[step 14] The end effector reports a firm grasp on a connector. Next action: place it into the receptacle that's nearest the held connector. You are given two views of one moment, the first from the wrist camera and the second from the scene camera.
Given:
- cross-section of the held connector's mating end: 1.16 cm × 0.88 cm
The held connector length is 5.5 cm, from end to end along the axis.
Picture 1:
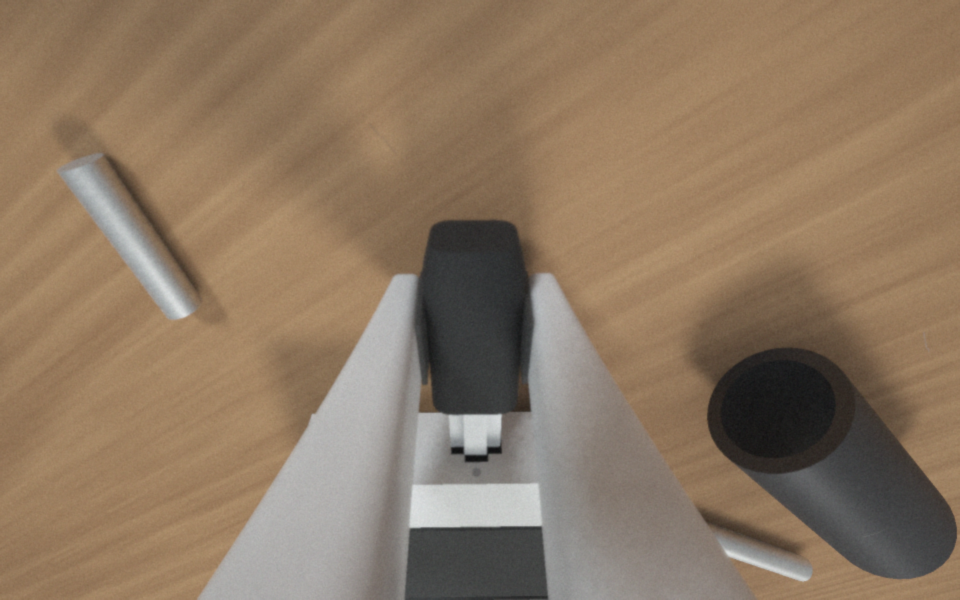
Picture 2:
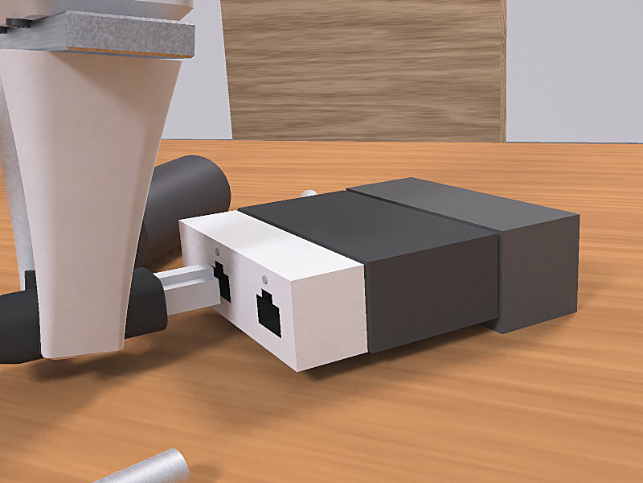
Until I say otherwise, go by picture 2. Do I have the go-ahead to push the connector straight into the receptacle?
Yes. It's lined up and straight, so push it straight in.
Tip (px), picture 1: (475, 435)
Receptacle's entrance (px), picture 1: (476, 441)
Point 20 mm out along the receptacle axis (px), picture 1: (476, 384)
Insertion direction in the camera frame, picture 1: [0.00, 0.80, 0.60]
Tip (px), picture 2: (211, 285)
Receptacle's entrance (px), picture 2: (220, 283)
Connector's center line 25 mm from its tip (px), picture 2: (115, 306)
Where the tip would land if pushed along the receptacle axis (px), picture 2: (221, 283)
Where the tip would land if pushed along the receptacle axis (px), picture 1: (475, 442)
